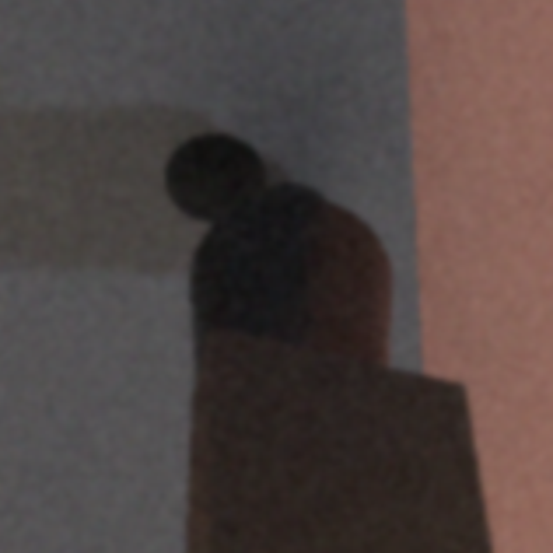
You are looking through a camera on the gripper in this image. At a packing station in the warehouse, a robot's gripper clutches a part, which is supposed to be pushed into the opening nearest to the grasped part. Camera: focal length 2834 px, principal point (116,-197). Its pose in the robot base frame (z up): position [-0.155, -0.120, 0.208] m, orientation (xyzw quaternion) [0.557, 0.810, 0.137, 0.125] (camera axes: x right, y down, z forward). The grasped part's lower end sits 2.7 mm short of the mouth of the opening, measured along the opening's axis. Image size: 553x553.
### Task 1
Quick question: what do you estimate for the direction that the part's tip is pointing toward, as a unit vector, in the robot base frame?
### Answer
[-0.01, 0.00, -1.00]

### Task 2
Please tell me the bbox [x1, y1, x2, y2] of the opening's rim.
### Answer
[164, 132, 267, 223]

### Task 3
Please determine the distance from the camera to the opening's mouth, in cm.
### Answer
21.2 cm

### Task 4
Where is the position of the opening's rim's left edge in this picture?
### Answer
(164,177)

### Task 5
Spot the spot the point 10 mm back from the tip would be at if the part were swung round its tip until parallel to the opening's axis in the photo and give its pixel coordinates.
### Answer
(291,283)

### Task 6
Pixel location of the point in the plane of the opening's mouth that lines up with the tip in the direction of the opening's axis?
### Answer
(290,194)

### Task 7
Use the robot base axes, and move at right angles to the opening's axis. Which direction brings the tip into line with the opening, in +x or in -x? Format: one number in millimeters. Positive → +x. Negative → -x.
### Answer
0.8

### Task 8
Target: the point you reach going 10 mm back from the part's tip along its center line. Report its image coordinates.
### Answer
(290,284)

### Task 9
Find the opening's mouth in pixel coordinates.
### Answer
(215,178)

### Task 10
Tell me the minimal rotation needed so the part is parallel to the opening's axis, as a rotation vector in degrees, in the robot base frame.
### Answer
[0, -1, 0]

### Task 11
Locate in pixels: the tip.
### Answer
(290,212)

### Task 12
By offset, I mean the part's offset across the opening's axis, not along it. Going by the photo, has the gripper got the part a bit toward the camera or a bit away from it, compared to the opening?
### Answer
A bit away from the camera, 1.2 mm.

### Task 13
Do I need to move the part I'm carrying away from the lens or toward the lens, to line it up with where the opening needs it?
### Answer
I need to move it toward the lens.

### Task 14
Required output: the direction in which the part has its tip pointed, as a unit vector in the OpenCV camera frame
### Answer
[0.05, -0.37, 0.93]

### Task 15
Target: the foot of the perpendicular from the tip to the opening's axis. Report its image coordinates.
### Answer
(214,196)

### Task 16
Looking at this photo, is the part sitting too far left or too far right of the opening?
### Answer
It's sitting too far right.

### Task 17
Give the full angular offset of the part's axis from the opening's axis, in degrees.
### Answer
1

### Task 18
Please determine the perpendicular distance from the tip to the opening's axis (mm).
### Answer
5.7
